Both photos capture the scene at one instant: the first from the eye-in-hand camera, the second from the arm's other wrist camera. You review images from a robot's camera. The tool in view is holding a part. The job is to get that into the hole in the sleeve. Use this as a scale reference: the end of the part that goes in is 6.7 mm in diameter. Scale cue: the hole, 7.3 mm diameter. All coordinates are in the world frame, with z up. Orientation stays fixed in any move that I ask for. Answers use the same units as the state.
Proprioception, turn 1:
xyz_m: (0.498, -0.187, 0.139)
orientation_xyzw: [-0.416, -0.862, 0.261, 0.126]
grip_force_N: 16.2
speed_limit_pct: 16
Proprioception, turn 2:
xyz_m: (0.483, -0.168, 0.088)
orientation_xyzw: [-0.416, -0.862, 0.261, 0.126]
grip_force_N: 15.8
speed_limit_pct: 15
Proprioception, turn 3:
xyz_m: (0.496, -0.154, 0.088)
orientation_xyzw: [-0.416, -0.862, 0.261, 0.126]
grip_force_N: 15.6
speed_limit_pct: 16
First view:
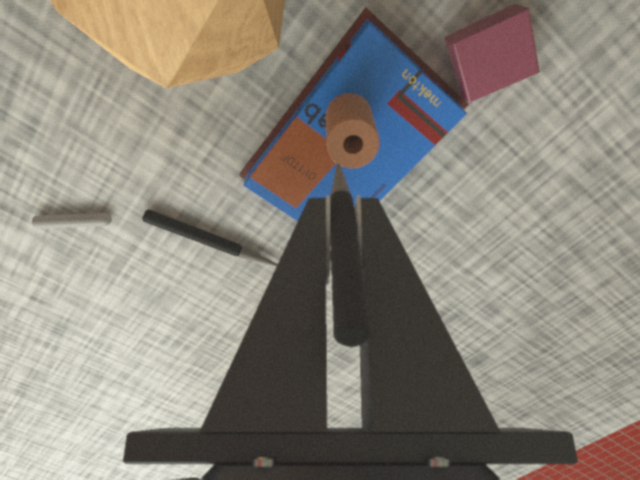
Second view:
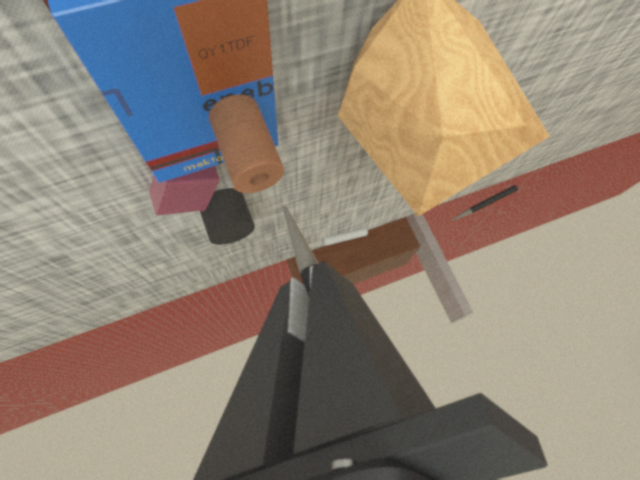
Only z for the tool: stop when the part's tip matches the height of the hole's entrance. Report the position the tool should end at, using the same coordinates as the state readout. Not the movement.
(0.496, -0.154, 0.073)
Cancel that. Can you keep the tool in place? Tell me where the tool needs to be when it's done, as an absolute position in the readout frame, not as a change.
(0.496, -0.154, 0.088)
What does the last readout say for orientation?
[-0.416, -0.862, 0.261, 0.126]
